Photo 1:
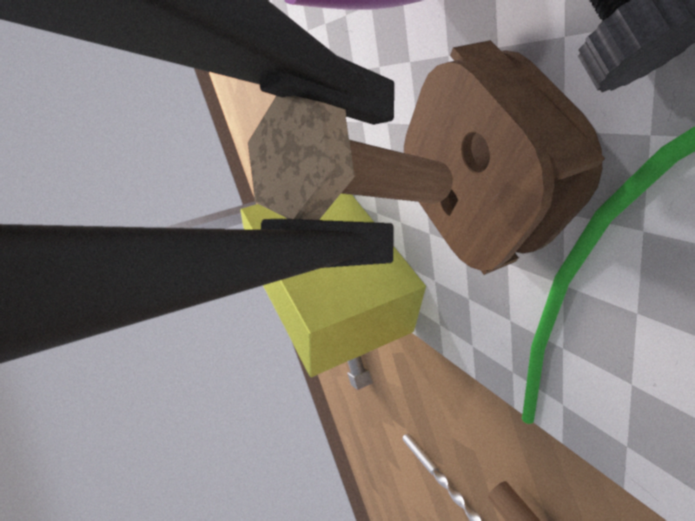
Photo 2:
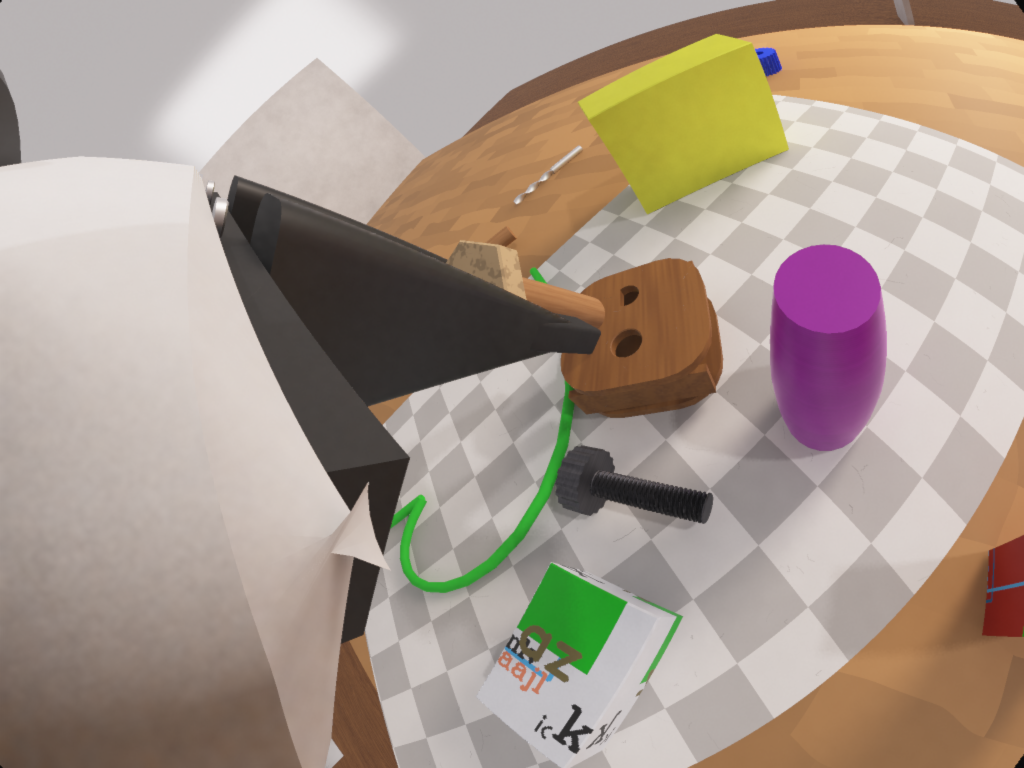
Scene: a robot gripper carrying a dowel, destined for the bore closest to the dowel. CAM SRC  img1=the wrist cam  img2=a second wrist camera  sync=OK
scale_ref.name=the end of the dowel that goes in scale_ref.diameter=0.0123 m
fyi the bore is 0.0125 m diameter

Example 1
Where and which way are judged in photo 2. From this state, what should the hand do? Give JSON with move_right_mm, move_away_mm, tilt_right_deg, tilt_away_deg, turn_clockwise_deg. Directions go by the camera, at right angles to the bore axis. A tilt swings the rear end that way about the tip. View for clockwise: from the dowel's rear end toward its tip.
{"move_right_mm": 4.5, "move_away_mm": -3.2, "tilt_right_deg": 18, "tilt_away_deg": 26, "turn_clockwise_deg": 0}
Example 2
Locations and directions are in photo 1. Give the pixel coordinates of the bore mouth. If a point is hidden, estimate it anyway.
(474, 153)
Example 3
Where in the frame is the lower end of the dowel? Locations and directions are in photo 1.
(433, 182)
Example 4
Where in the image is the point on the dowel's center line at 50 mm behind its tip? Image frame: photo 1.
(311, 160)
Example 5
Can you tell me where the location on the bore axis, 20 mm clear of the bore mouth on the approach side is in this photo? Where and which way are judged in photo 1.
(421, 168)
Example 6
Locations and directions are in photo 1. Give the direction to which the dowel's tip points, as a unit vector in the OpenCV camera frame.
[0.65, -0.04, 0.75]
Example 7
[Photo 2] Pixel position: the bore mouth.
(626, 342)
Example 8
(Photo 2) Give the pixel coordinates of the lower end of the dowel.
(589, 314)
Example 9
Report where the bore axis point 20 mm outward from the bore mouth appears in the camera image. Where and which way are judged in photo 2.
(601, 309)
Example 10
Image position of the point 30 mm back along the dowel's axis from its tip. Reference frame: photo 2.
(537, 303)
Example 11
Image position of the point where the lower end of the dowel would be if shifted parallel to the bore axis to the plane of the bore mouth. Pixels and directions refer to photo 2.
(613, 345)
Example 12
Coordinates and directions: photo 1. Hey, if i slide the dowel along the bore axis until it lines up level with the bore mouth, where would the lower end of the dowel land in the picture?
(484, 166)
